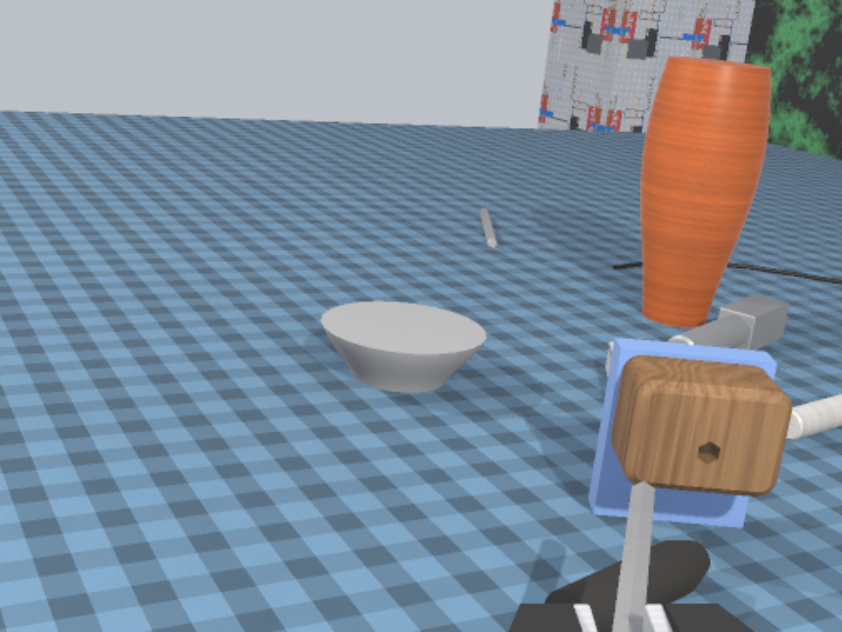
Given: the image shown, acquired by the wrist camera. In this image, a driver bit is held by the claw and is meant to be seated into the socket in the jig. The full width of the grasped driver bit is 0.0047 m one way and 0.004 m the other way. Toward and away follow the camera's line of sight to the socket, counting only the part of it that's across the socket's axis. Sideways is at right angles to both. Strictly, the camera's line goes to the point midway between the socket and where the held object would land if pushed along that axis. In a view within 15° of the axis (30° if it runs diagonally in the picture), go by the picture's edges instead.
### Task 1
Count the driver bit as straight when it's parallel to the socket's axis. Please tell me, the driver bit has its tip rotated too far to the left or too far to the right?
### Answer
Too far to the right.

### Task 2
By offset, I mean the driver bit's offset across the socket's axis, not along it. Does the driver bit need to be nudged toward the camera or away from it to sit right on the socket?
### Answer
Away from it

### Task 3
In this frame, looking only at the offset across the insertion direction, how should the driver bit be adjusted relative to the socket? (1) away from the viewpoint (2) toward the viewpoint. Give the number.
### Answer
1

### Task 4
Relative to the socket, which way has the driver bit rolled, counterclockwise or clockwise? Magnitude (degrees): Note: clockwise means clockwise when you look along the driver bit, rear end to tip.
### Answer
counterclockwise, 6°

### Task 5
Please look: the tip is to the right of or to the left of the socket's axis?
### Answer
left

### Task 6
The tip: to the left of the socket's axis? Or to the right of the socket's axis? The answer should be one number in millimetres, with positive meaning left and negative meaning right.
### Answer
14.6

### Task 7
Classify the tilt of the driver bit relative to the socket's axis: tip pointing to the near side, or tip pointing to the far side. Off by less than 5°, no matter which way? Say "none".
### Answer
far side

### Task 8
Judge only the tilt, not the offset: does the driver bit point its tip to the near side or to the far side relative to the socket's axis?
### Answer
far side
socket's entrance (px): (708, 452)
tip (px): (643, 492)
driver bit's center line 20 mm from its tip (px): (638, 538)
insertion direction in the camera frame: [0.00, -0.29, 0.96]
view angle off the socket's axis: 28°
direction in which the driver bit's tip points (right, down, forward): [0.24, -0.22, 0.94]
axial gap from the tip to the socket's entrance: 31.3 mm
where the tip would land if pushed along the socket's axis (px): (612, 424)
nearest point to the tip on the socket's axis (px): (754, 524)
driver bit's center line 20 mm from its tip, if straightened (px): (668, 547)
